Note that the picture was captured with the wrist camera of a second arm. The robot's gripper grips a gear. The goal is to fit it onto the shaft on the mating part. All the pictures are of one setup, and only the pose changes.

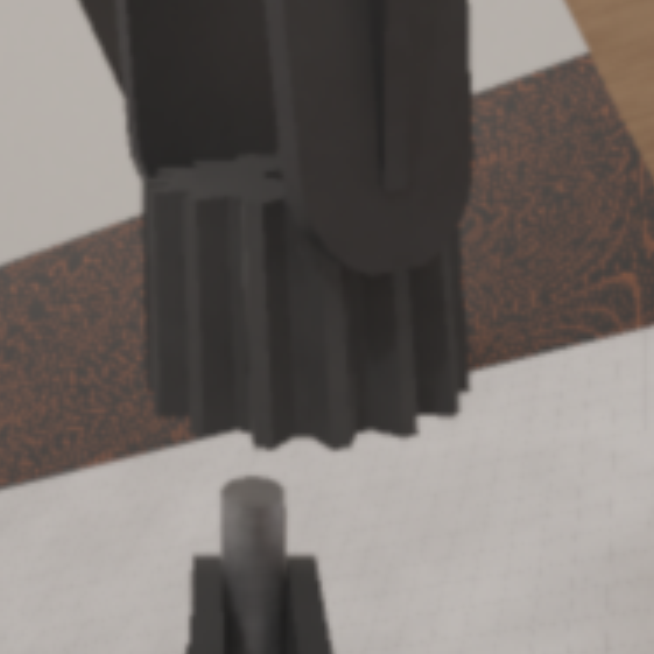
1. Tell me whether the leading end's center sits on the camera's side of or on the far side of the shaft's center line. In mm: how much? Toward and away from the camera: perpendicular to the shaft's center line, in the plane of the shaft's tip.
far side, 1.2 mm

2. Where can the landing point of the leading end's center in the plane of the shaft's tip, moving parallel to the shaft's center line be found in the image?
(308, 487)

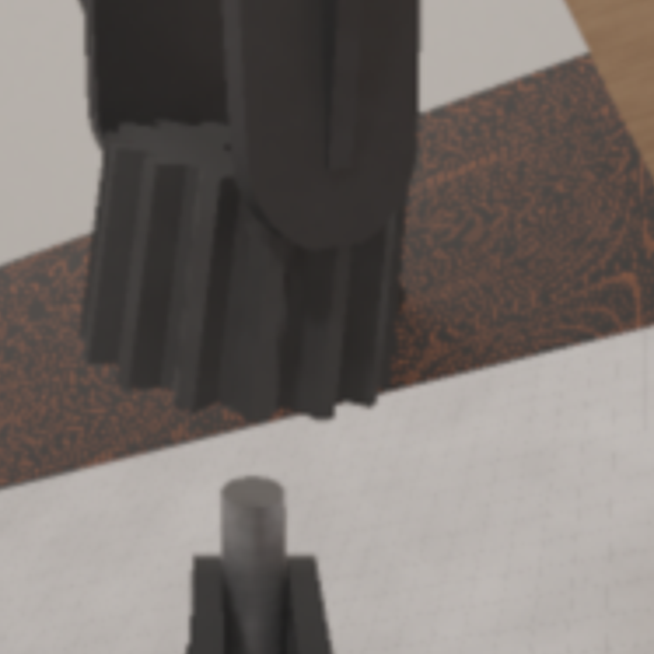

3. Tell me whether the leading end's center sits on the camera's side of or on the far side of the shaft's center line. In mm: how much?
far side, 4.0 mm

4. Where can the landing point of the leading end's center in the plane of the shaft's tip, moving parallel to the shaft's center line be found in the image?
(234, 474)

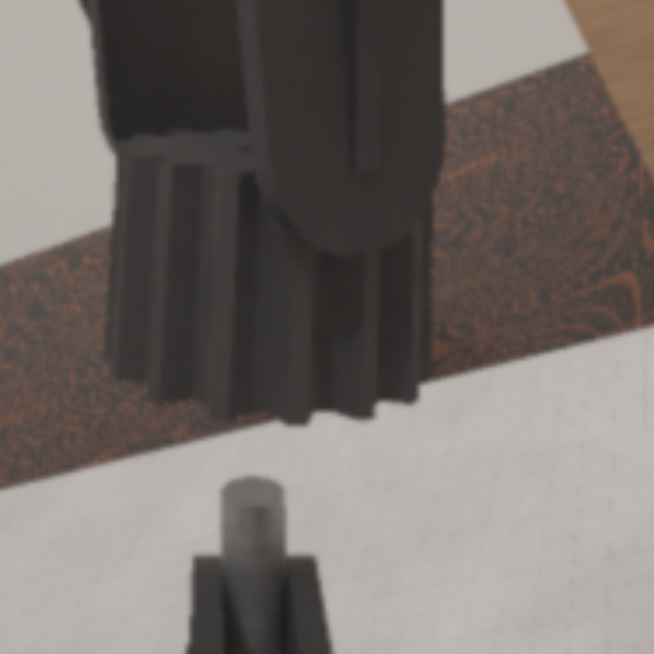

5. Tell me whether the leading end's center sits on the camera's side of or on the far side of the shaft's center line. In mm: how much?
camera's side, 0.6 mm

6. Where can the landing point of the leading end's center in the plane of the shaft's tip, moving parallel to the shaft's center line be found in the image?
(266, 494)

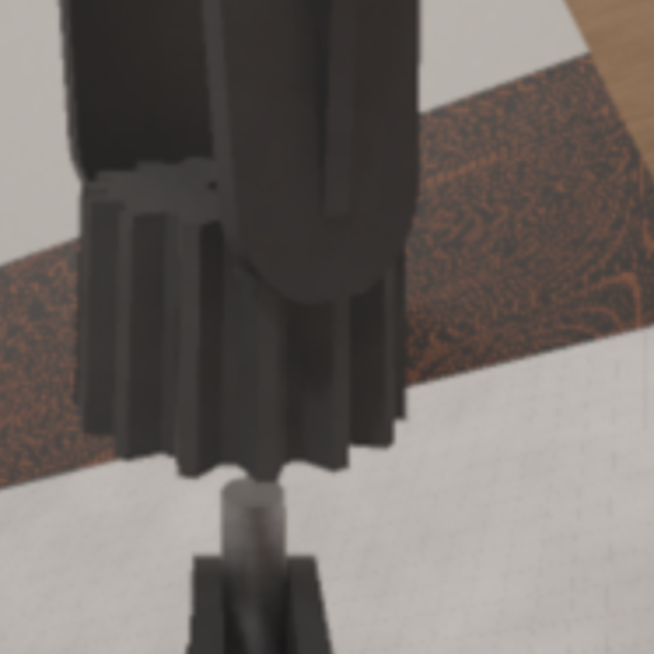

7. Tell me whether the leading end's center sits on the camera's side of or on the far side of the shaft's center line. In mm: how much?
camera's side, 3.0 mm

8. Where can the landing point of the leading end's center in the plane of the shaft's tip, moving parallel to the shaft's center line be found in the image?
(240, 504)
